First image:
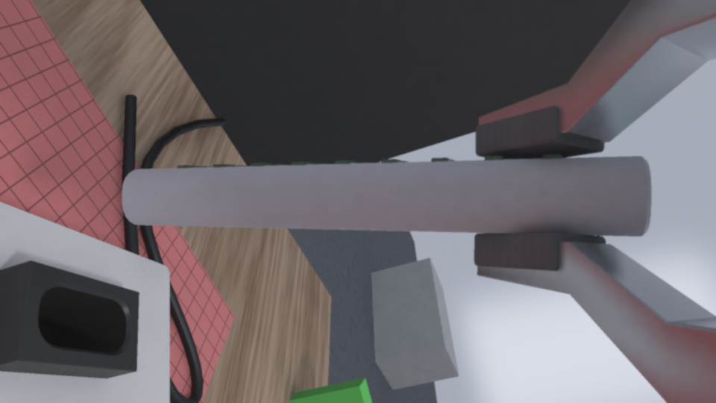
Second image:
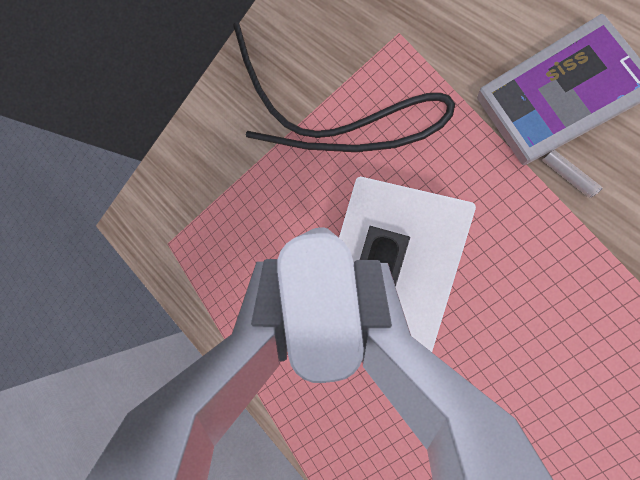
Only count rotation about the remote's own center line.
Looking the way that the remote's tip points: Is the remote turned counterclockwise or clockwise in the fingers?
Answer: counterclockwise

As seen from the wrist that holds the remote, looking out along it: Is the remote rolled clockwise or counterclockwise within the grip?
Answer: counterclockwise

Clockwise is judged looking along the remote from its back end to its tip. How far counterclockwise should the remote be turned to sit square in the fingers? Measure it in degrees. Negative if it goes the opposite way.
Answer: -7

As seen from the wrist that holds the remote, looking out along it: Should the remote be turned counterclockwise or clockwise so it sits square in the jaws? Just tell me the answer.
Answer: clockwise
